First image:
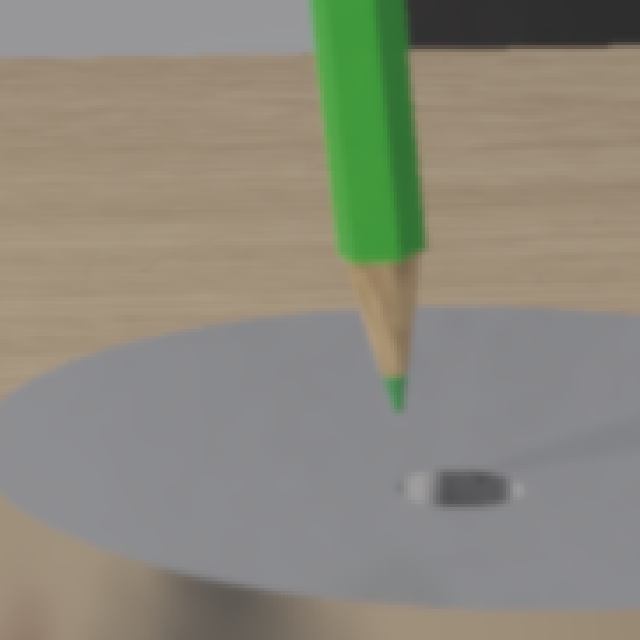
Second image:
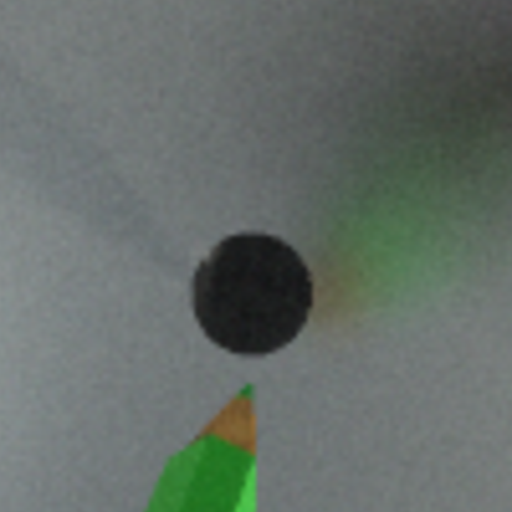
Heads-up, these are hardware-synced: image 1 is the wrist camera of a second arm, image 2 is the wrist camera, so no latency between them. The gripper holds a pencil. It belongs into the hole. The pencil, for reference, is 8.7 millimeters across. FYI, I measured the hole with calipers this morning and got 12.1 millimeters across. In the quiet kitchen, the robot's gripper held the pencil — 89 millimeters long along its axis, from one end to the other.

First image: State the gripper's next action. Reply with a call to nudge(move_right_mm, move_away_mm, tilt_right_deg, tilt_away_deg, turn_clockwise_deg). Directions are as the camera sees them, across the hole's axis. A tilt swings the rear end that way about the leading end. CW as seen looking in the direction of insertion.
nudge(6.1, 0.9, 7, 2, 0)
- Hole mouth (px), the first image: (459, 488)
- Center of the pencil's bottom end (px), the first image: (398, 410)
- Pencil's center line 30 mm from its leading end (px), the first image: (367, 104)
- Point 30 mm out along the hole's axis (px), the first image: (467, 184)
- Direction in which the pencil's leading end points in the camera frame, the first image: [0.10, 0.90, 0.42]
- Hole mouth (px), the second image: (251, 294)
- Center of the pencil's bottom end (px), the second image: (248, 387)
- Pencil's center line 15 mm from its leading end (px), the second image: (214, 476)
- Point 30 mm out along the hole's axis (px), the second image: (161, 423)
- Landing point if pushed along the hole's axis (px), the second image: (269, 354)
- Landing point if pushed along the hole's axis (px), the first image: (397, 490)
